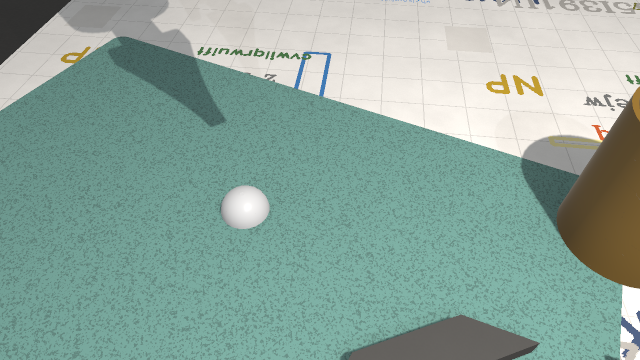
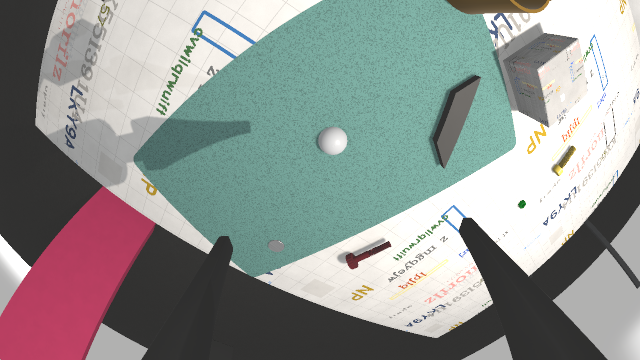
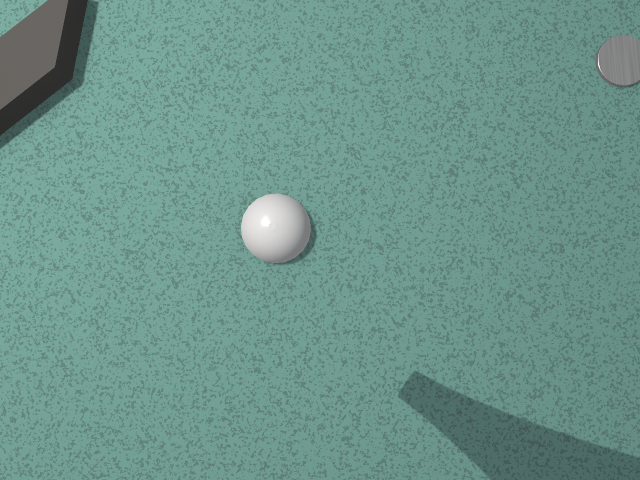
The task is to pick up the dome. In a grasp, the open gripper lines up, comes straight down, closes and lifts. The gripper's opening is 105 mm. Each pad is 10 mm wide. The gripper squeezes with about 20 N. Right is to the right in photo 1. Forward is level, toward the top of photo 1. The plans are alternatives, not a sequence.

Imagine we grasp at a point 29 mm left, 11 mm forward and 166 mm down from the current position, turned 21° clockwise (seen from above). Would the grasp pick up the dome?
No

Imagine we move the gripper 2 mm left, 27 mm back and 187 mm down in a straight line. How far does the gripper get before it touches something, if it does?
About 180 mm

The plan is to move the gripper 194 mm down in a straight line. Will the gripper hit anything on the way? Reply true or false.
true
